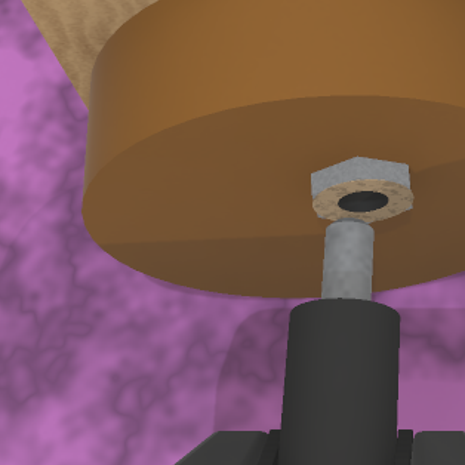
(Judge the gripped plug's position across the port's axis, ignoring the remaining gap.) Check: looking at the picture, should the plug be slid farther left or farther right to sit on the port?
Farther right
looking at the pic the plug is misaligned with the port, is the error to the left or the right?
to the left
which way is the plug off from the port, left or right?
left
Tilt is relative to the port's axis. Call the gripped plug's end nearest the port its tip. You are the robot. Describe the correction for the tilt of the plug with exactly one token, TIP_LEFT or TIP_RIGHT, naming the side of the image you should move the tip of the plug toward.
TIP_LEFT
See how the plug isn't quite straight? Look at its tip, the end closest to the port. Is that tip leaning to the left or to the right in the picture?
Right
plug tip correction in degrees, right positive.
-6
